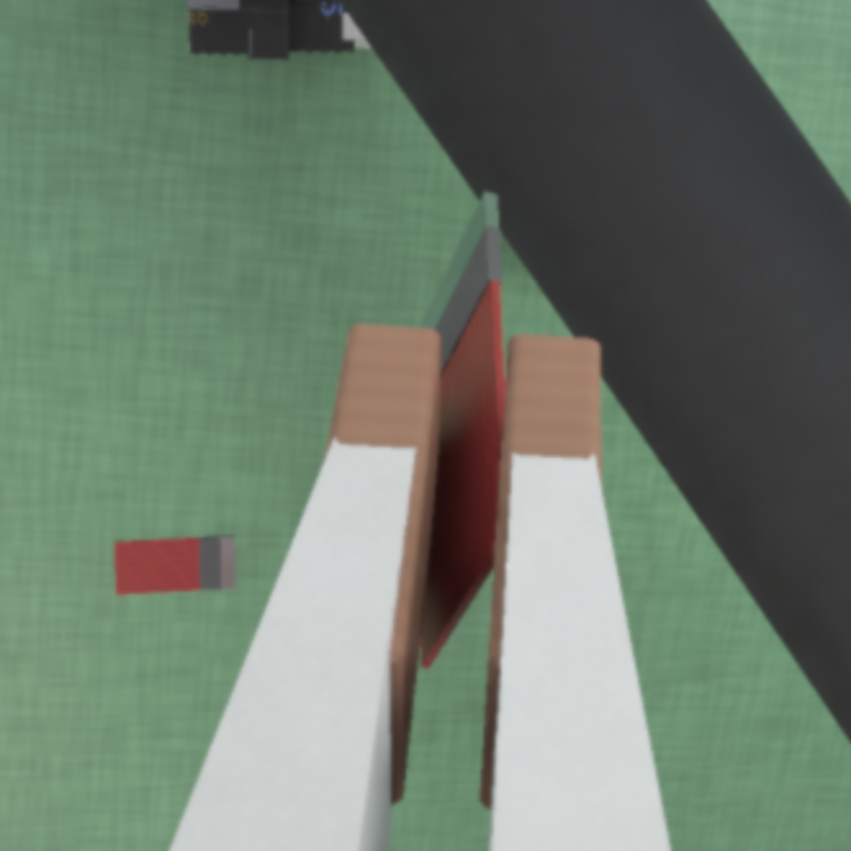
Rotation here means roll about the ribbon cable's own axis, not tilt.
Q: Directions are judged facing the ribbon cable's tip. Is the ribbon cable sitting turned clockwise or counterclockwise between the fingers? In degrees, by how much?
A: Counterclockwise, 19°
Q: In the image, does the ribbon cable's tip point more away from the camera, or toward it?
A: Away
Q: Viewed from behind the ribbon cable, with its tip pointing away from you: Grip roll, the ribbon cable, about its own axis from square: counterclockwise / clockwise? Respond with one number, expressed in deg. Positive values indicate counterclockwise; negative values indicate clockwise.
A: -19
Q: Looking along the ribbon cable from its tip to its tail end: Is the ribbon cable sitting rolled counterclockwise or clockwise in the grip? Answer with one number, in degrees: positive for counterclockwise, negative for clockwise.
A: +19
